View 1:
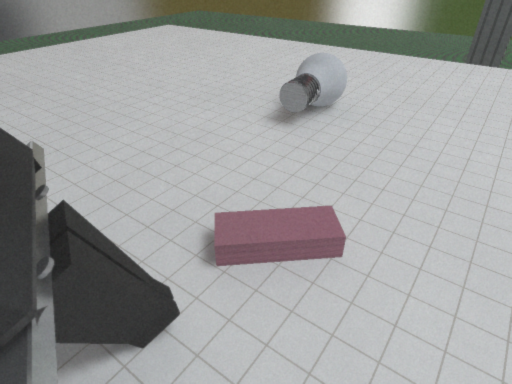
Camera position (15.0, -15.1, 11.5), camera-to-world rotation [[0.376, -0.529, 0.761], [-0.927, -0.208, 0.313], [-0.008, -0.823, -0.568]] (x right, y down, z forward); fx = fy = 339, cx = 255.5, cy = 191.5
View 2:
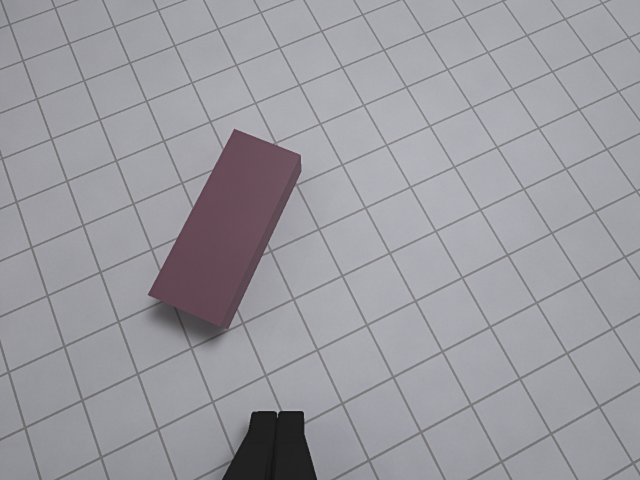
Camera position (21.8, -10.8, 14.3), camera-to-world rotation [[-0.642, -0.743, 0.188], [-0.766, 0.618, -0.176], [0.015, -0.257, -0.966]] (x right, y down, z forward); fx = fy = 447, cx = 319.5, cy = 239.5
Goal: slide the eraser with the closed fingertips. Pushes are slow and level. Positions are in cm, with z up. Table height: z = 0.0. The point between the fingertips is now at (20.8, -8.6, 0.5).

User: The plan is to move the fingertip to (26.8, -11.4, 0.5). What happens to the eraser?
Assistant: It slides, and turns clockwise by about 30° (seen from above).
